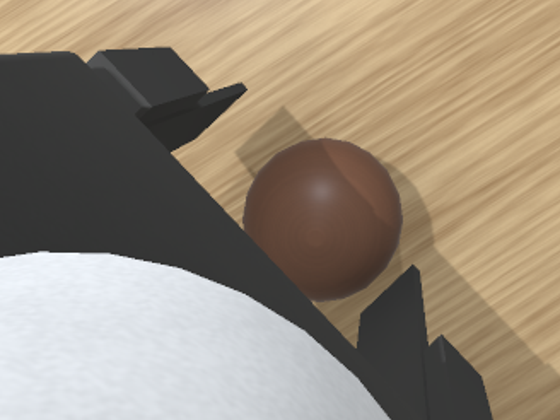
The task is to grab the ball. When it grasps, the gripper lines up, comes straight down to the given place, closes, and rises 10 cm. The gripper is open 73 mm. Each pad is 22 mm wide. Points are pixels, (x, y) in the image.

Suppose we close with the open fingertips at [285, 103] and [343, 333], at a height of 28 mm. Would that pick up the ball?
Yes.
